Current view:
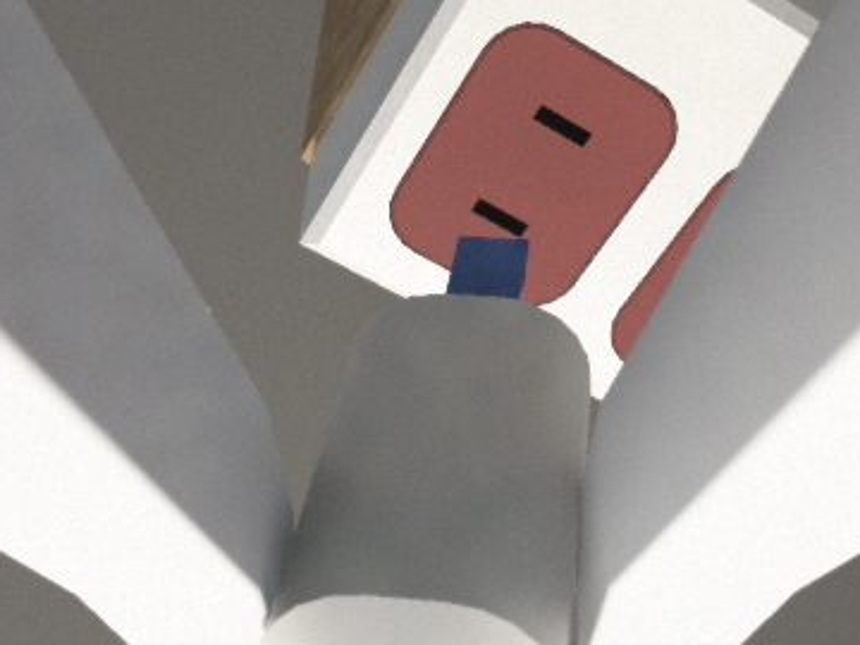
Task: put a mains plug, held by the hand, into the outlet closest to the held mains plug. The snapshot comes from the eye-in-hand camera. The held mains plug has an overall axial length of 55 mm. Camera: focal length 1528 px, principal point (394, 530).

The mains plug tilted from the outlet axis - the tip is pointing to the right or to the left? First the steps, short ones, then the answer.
Tip at (493, 303)
30 mm back along its center line: (452, 512)
If it were straight, that would be at (507, 497)
The difference has a component of 56.6 px to the left
At about 13.08 px/mm, that's 56.6 / 13.08 = 4.3 mm
Its rear end leans asin(4.3 / 30) = 8° that way, so its tip points to the right
Final answer: right
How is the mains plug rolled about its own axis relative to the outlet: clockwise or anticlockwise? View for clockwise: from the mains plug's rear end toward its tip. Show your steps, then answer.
Across its tip, its midline runs from (459, 301) to (527, 306)
Matched to the outlet, that would run from (464, 286) to (522, 320)
So it's rolled about 31° anticlockwise
Final answer: anticlockwise
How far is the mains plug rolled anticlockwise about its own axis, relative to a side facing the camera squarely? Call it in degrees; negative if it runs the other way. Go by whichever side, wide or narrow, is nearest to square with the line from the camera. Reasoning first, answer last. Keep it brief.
Across its tip, its midline runs from (459, 301) to (527, 306)
Square to the camera, that would run from (459, 297) to (527, 310)
So it's rolled about 9° anticlockwise
Final answer: 9
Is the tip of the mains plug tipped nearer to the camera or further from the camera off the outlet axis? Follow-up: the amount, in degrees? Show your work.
Tip at (493, 303)
30 mm back along its center line: (452, 512)
If it were straight, that would be at (507, 497)
The difference has a component of 12.4 px further from the camera
At about 10.52 px/mm, that's 12.4 / 10.52 = 1.2 mm
Its rear end leans asin(1.2 / 30) = 2° that way, so its tip points nearer to the camera
Final answer: nearer, 2 deg
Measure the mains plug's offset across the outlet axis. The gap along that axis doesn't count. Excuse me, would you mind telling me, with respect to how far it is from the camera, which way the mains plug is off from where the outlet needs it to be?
Too near the camera
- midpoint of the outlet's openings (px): (530, 173)
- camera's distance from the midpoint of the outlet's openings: 17.6 cm
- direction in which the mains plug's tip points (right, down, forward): [0.15, -0.65, 0.75]
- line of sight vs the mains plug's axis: 33 deg
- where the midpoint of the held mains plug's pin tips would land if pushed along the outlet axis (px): (481, 144)
